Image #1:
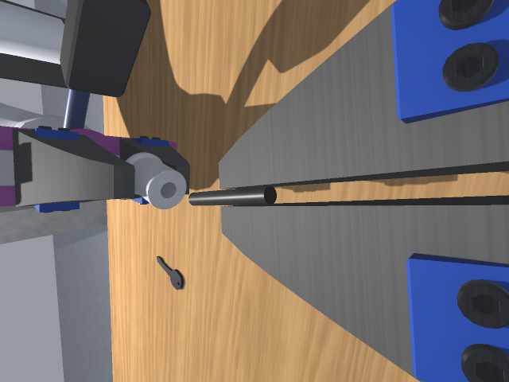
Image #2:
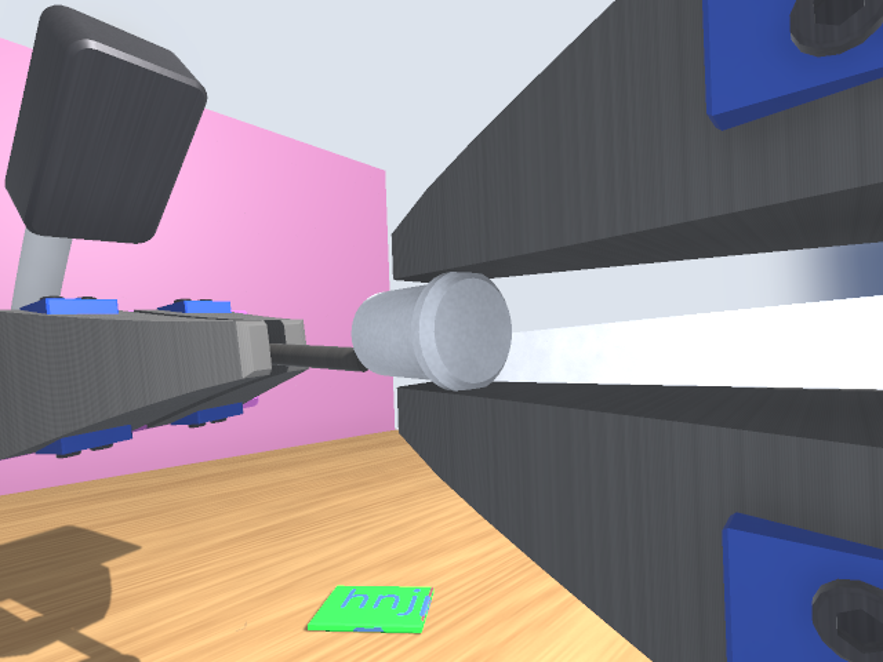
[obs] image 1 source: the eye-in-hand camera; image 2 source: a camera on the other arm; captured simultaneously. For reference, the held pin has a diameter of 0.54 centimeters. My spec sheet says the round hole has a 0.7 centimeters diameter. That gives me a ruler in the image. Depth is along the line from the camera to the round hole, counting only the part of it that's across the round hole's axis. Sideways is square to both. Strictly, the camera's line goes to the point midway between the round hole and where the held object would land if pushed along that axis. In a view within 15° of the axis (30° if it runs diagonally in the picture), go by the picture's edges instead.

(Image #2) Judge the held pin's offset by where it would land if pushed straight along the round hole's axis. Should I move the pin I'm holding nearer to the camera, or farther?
I should move it nearer.
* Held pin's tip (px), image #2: (364, 359)
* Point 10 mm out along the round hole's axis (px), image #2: (364, 334)
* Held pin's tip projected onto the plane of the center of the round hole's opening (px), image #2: (390, 361)
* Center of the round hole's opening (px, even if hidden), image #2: (388, 333)
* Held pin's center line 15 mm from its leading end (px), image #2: (315, 356)
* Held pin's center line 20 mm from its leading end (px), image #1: (224, 197)

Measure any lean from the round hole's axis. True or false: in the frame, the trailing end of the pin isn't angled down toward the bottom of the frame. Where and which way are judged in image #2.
True

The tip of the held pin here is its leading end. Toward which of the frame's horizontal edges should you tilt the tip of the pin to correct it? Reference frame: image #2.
Toward the top edge

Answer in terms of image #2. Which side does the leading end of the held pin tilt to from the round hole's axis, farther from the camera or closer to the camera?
Farther

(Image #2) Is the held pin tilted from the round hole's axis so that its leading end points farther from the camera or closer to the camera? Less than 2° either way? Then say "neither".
Farther
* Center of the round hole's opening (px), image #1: (168, 190)
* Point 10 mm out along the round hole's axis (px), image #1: (181, 198)
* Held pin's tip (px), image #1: (194, 199)

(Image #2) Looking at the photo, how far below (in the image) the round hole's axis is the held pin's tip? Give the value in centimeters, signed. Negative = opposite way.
0.56

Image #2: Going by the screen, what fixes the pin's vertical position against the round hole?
Bring it higher
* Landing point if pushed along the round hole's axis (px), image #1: (180, 190)

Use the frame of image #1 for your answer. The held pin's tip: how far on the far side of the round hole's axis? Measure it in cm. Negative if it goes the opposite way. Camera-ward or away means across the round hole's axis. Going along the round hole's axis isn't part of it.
0.50

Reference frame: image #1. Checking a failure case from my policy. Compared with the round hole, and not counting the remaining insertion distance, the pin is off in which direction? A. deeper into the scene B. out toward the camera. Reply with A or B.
A

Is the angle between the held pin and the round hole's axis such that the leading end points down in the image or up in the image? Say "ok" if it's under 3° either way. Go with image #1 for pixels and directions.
Down

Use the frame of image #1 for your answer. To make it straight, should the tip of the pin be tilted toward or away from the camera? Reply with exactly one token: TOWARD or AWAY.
TOWARD

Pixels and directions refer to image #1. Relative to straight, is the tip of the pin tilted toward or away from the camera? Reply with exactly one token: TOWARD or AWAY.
AWAY
